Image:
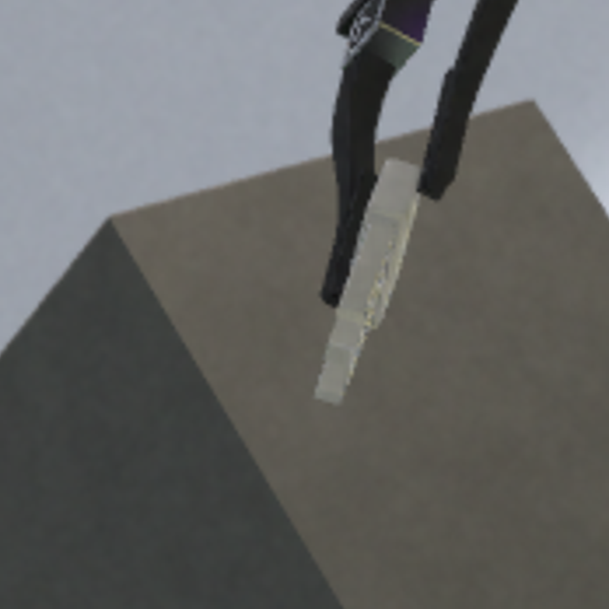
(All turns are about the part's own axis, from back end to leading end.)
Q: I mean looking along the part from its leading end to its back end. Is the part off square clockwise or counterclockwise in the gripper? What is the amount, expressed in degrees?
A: 19° counterclockwise
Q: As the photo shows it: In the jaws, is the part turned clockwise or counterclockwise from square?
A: counterclockwise
